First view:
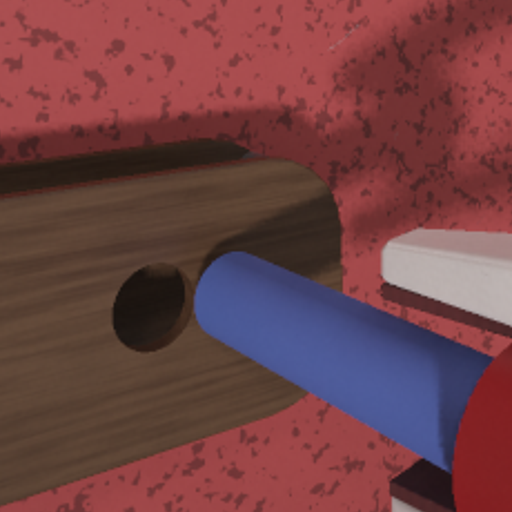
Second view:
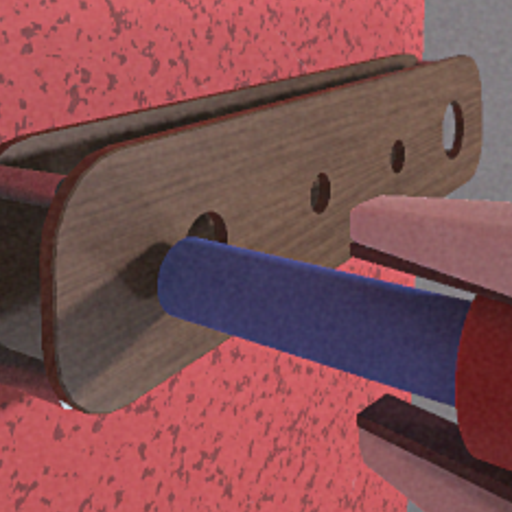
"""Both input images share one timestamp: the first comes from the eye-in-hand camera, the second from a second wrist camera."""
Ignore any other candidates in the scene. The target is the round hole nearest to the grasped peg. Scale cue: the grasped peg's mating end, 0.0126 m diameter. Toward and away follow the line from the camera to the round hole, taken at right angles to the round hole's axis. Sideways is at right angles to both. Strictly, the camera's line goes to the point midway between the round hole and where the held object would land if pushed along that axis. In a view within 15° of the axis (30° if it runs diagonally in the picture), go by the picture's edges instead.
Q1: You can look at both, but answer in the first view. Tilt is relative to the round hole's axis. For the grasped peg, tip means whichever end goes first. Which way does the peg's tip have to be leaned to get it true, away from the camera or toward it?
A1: Away
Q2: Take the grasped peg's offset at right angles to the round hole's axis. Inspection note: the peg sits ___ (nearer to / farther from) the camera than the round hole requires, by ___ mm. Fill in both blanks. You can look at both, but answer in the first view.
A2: Farther from, 7.5 mm
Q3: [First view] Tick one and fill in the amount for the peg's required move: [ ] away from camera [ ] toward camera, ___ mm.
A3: Toward camera, 7.5 mm
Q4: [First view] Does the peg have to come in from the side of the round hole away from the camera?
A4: Yes
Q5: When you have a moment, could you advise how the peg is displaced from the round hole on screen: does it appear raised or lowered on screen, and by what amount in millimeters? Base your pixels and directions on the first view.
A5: Raised, 7.2 mm
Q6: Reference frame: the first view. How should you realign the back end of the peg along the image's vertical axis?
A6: Tilt it down
